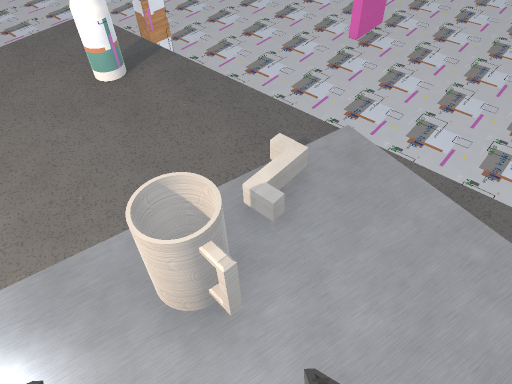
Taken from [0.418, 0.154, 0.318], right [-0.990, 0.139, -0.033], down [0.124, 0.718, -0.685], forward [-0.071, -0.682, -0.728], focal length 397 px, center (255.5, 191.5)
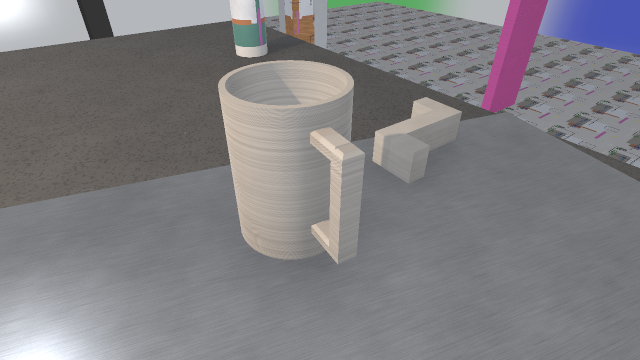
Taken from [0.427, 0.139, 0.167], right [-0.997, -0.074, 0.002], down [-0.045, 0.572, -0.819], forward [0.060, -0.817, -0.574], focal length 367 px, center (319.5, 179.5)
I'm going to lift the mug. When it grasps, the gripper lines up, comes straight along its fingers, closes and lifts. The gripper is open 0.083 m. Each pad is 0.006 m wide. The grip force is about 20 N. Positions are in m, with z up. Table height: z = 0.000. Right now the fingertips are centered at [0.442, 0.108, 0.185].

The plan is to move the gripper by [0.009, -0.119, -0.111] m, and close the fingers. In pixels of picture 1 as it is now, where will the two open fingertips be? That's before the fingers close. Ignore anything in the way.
[132, 268] and [247, 262]

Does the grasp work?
Yes.
